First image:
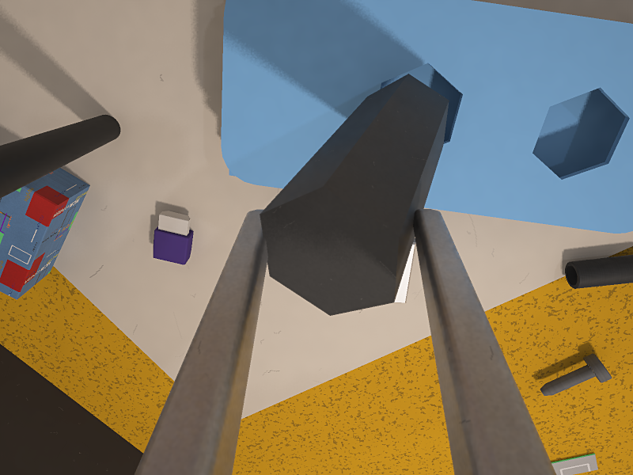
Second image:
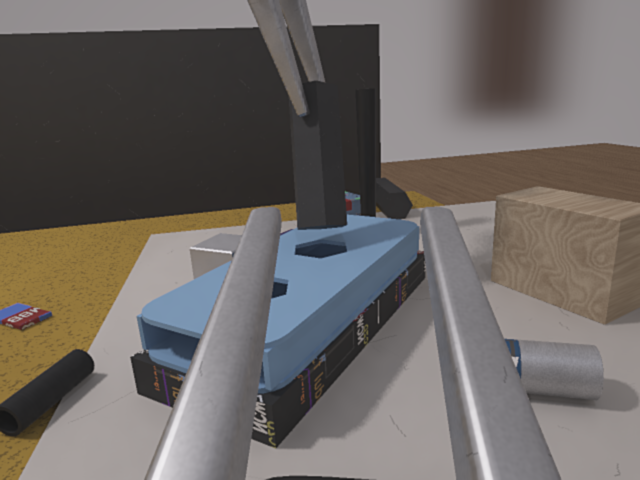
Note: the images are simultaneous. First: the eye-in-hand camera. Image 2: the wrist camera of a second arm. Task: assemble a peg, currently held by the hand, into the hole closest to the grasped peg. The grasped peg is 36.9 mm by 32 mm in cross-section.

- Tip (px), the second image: (321, 227)
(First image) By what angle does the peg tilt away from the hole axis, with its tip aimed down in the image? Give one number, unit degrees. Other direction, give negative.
-9
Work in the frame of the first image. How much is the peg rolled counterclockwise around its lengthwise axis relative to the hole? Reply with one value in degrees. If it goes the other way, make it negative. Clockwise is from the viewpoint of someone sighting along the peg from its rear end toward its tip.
+9
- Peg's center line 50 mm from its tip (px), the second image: (316, 155)
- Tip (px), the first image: (405, 121)
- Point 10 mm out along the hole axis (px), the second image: (319, 234)
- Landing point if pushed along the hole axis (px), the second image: (322, 245)
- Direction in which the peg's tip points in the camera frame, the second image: [0.07, 1.00, -0.05]
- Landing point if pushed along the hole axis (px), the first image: (400, 115)
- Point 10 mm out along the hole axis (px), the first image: (421, 117)
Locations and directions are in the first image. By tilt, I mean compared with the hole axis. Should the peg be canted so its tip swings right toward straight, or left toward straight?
Left
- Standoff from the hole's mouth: 12.7 mm
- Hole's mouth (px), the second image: (320, 248)
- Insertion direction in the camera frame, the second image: [0.05, 0.95, 0.31]
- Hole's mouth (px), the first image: (416, 113)
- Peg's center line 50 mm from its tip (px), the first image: (375, 174)
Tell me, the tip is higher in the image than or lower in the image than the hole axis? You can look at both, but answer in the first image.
Lower
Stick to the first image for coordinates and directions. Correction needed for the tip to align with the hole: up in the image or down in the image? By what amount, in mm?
Up, 1.2 mm
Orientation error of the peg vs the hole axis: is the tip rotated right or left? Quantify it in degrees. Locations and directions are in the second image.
Right, 1°
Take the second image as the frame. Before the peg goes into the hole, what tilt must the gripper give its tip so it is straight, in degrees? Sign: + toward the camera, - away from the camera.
-21°
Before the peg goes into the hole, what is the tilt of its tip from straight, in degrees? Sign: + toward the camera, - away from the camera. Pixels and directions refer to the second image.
+21°
